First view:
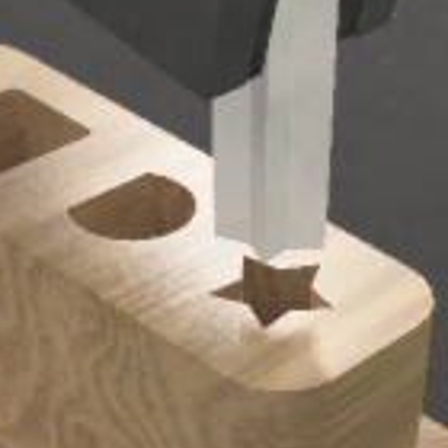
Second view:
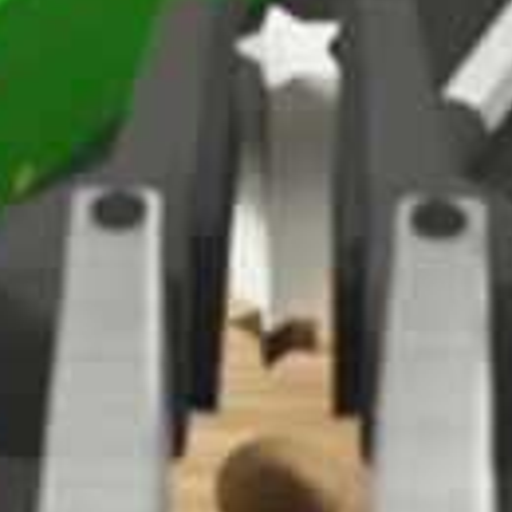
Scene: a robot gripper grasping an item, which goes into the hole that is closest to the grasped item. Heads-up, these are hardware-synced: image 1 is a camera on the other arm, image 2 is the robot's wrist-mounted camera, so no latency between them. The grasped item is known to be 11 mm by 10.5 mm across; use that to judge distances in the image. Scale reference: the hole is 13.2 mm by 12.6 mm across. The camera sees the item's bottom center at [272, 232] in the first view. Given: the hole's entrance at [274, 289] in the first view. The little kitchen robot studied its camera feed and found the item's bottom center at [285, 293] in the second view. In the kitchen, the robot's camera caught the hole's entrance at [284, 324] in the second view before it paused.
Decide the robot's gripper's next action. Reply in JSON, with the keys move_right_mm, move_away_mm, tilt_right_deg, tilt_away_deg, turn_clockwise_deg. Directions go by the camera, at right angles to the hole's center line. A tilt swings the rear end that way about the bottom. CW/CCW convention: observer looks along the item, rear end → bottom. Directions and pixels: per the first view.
{"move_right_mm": 0.4, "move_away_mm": -0.4, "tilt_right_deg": 0, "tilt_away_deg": 0, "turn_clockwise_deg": 0}
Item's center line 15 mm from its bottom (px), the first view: [275, 96]
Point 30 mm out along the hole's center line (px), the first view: [282, 14]
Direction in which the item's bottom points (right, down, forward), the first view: [-0.10, 0.75, 0.65]
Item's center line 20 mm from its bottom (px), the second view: [287, 175]
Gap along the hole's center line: 6.6 mm
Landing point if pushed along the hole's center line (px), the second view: [284, 328]
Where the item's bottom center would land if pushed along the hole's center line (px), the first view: [270, 287]
